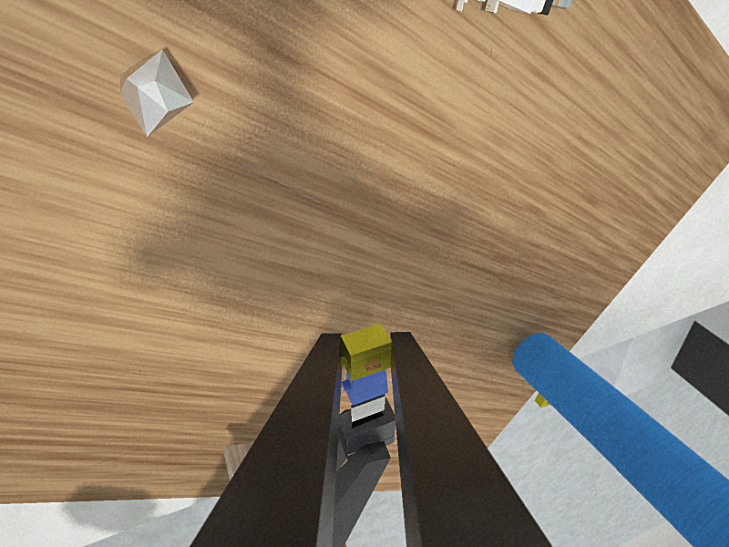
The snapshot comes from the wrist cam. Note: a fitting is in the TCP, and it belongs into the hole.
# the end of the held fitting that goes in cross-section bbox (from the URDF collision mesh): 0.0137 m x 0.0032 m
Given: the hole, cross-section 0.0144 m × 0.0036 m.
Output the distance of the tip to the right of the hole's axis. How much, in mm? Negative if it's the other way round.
0
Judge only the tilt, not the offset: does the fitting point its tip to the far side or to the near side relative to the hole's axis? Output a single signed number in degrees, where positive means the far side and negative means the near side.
-9
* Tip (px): (366, 412)
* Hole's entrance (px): (366, 417)
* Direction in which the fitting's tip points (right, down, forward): [0.00, 0.77, 0.63]
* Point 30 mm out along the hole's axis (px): (366, 380)
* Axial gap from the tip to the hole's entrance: 5 mm
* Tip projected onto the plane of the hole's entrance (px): (366, 418)
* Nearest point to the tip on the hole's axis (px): (366, 412)
